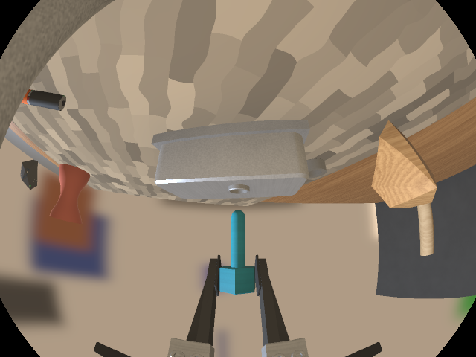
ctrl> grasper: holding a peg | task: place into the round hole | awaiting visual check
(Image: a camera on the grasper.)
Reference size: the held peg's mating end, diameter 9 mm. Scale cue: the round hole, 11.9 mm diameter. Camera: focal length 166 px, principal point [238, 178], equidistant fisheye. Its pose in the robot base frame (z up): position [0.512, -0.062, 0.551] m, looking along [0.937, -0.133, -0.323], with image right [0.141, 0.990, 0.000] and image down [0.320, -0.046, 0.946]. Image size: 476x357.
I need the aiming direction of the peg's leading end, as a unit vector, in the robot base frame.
[0.11, -0.01, -0.99]
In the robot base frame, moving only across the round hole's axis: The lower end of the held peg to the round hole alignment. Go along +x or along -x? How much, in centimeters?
Hard to tell from this view: probably between 0.70 cm -x and 0.30 cm +x. A closer look or another angle would help.
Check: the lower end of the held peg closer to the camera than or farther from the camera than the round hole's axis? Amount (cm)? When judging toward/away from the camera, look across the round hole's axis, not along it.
Hard to tell from this view: probably between 0.50 cm closer and 0.70 cm farther. A closer look or another angle would help.
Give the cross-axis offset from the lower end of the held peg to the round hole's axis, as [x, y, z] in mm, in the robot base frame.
[-0.8, 0.4, 0.0]
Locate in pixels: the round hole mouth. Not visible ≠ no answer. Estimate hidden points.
[238, 191]
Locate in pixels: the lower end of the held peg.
[238, 210]
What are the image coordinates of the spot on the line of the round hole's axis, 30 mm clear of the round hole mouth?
[238, 236]
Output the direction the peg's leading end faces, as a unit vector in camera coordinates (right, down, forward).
[0.00, -0.91, 0.42]
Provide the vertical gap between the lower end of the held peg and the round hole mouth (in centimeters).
1.26 cm
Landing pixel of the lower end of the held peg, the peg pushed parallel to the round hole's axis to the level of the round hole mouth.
[238, 191]
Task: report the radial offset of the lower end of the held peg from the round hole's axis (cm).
0.09 cm
